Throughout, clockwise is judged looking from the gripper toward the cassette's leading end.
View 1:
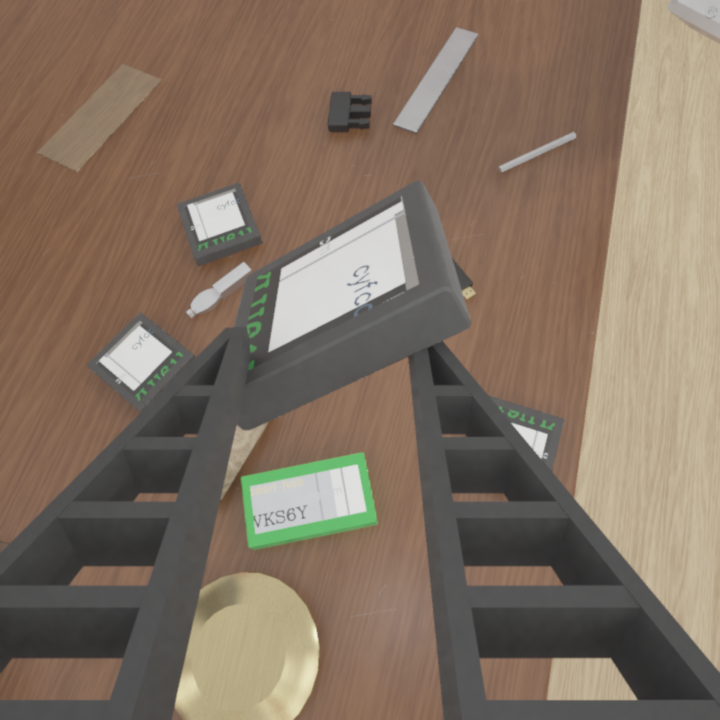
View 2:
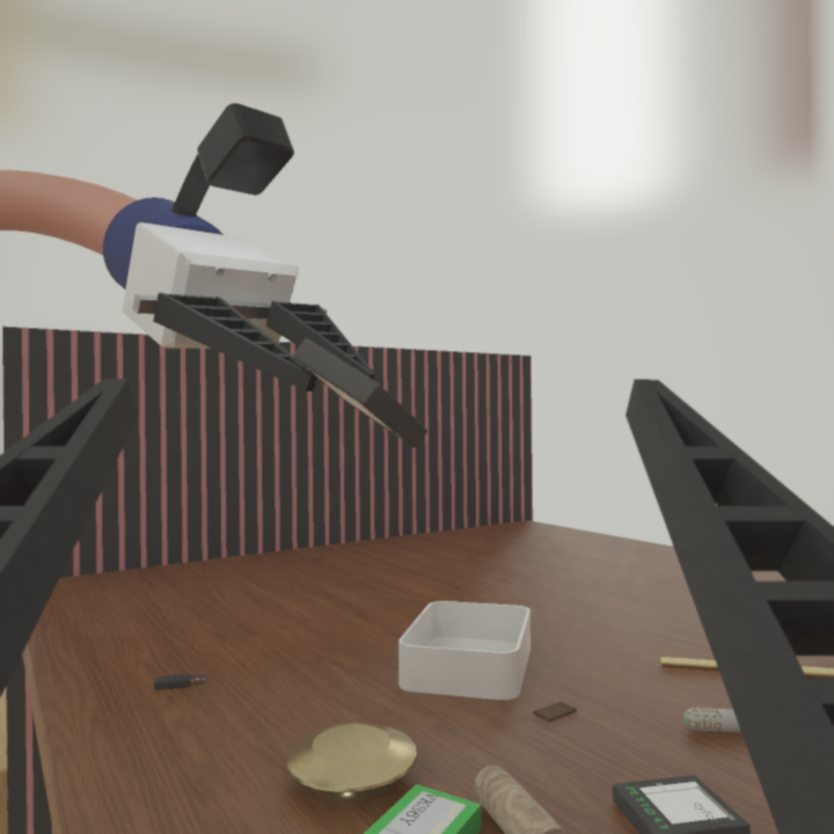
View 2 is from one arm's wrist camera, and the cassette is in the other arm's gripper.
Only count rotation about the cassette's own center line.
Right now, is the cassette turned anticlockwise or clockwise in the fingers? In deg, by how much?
30.6 deg anticlockwise
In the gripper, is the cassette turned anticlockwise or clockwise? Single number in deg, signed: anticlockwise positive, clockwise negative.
30.6
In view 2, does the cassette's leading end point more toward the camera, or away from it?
Toward
